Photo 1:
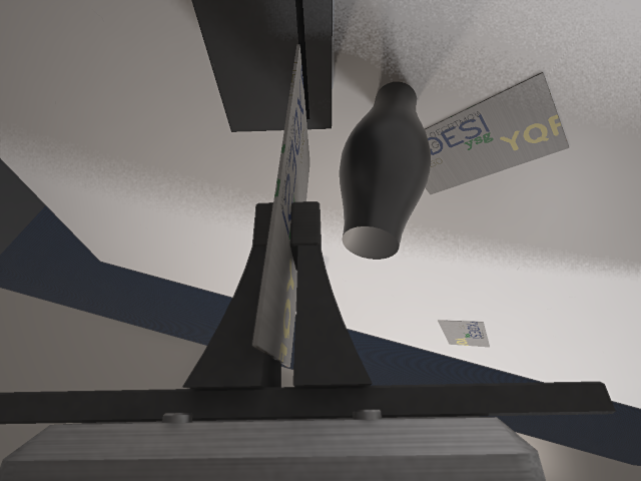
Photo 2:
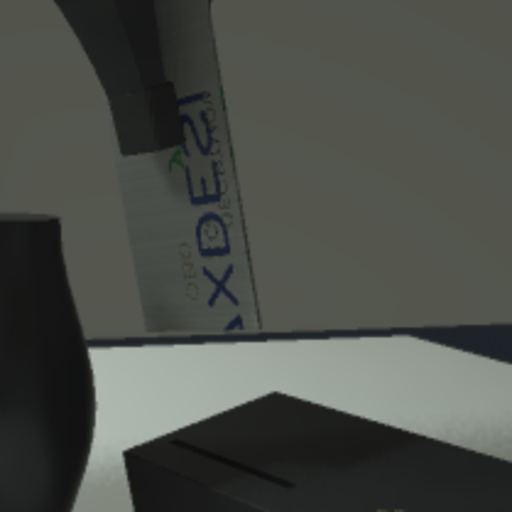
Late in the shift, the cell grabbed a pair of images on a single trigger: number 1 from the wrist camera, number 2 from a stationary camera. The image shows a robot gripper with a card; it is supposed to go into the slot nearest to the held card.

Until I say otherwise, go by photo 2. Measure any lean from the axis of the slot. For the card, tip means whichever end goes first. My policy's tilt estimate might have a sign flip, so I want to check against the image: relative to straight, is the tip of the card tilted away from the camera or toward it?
The tip is tilted toward the camera.
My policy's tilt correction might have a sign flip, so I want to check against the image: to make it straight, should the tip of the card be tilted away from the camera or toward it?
The tip should be tilted away from the camera.
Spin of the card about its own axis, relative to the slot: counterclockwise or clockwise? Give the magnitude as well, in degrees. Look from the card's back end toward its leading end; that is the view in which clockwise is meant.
0°
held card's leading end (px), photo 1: (304, 115)
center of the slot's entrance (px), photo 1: (303, 62)
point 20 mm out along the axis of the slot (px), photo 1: (302, 88)
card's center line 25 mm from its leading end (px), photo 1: (298, 169)
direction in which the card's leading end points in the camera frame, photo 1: [0.07, -0.90, 0.43]
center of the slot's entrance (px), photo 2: (229, 462)
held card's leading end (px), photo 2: (200, 330)
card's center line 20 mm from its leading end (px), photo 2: (186, 249)
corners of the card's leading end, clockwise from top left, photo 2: (149, 332), (152, 331), (259, 329), (255, 330)
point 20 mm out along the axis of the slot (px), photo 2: (216, 389)
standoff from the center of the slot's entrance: 35 mm
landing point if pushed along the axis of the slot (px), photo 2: (223, 462)
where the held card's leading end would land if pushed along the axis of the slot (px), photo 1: (305, 65)
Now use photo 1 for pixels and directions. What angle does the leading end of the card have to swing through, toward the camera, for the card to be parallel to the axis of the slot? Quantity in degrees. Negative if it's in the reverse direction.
-9
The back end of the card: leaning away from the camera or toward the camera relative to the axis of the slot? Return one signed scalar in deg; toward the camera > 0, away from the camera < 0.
-9
